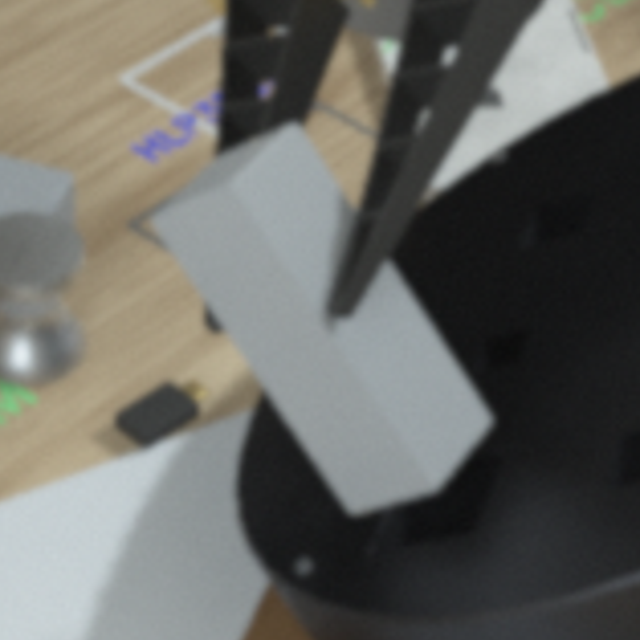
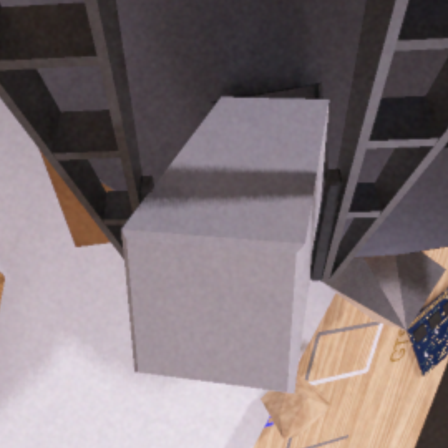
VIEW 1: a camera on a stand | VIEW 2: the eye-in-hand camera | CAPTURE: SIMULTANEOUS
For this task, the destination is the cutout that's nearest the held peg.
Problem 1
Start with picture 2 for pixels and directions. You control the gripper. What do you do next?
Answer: Tilt the held peg's tail end 8 degrees to the right and 8 degrees away from the viewer, pivoting on its tip. Turn it 9 degrees anticlockwise, as seen from its tail end. Shift the held peg 1.9 mm away from the viewer. Then guide it straight in.
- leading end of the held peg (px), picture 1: (424, 470)
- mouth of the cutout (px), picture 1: (437, 500)
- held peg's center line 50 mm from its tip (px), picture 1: (316, 310)
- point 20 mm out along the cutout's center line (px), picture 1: (399, 442)
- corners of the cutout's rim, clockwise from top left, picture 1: (405, 472), (504, 449), (471, 529), (369, 551)
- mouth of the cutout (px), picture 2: (272, 142)
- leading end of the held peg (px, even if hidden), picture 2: (272, 149)
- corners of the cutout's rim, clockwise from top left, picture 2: (214, 104), (318, 86), (326, 178), (231, 192)
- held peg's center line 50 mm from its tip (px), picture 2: (246, 218)
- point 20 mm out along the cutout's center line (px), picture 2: (274, 173)
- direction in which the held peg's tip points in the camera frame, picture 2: [0.25, -0.49, 0.83]
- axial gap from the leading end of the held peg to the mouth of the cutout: 8.5 mm
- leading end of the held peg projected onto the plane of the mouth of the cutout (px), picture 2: (271, 136)
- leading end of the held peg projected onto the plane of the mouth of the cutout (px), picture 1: (440, 495)
